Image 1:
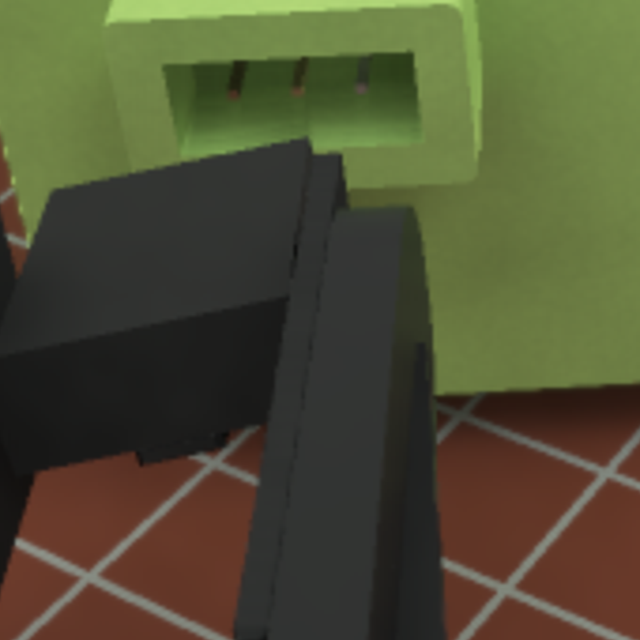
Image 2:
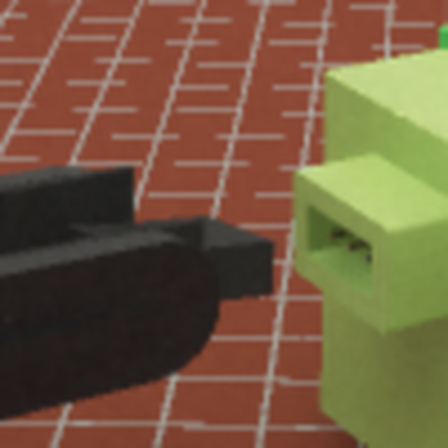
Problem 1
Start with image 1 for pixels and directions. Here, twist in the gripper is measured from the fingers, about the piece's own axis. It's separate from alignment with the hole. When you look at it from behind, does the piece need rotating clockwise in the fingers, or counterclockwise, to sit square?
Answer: clockwise

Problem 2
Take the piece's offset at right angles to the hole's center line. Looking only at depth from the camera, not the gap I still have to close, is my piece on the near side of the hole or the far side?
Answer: It's on the far side.

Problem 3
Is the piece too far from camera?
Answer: Yes

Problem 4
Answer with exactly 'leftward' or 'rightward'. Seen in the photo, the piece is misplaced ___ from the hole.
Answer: leftward

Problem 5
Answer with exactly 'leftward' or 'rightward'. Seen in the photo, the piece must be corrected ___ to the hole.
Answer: rightward

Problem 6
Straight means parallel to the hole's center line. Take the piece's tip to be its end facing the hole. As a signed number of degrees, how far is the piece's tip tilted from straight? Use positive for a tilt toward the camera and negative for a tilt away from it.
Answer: -9.1°

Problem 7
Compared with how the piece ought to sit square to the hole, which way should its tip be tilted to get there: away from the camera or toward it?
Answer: Toward it

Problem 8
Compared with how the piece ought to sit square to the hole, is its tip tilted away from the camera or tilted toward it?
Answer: Away from the camera

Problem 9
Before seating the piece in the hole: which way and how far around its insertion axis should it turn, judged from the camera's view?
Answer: clockwise 7.8°

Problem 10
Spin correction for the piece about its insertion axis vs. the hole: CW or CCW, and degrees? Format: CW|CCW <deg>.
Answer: CW 7.8

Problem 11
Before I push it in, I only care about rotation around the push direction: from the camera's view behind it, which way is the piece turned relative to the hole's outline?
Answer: Counterclockwise
